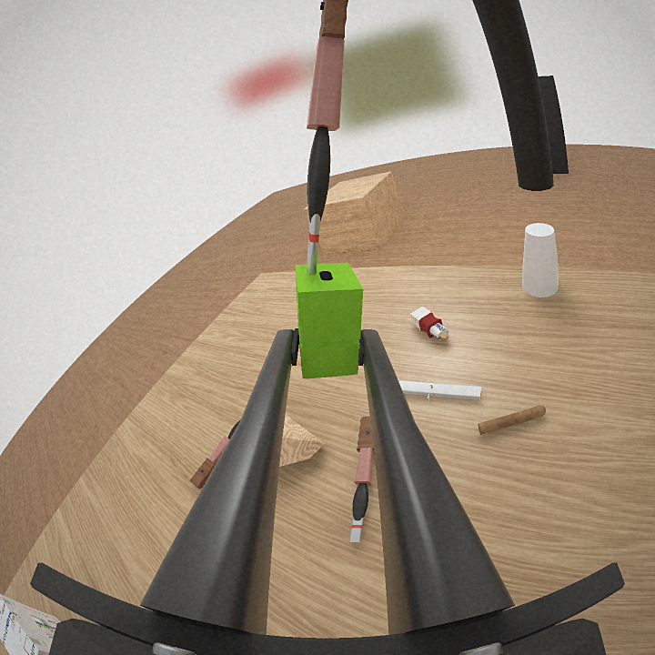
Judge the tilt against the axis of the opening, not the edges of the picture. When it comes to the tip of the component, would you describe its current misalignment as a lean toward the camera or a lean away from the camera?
Toward

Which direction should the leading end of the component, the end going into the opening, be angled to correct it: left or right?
right

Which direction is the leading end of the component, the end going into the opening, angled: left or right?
left

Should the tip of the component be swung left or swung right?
It should be swung right.

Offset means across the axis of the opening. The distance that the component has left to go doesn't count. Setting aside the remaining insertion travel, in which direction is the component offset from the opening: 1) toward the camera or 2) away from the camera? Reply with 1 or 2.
2

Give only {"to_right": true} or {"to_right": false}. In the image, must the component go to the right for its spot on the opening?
{"to_right": true}

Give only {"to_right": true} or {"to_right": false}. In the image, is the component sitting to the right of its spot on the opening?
{"to_right": false}
